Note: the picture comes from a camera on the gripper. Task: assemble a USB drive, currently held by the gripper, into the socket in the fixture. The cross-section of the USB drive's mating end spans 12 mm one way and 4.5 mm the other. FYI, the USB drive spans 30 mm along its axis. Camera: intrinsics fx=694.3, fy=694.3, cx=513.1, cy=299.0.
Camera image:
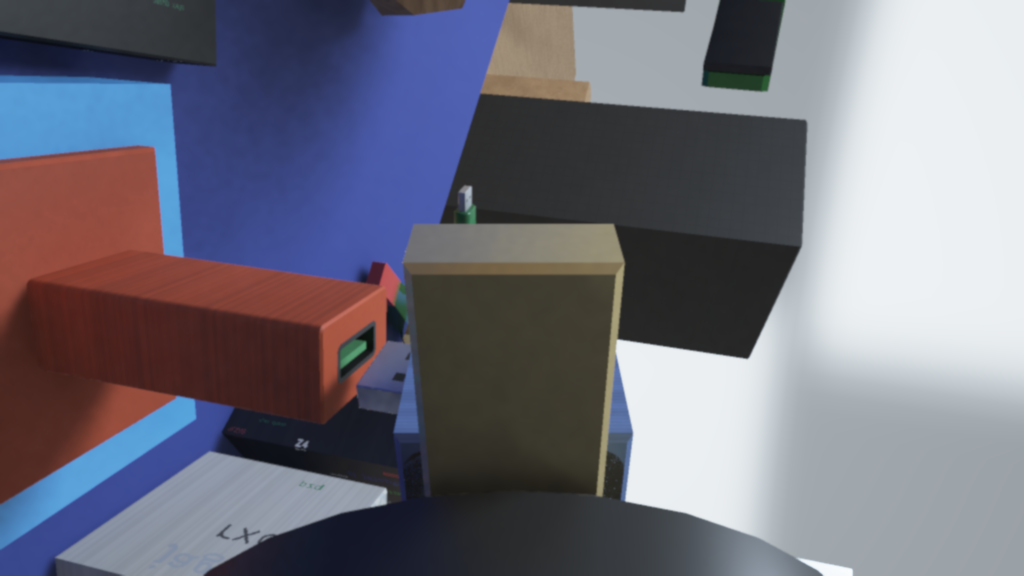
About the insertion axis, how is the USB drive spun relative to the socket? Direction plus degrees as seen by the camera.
CCW 14°

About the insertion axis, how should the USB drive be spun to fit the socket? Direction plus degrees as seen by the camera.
CW 14°

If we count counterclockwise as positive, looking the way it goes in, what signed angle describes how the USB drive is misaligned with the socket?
14°

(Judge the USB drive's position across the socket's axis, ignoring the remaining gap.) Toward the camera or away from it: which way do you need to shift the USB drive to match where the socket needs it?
Away

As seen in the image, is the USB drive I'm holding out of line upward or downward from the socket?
downward

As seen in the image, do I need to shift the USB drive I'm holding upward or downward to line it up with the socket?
upward
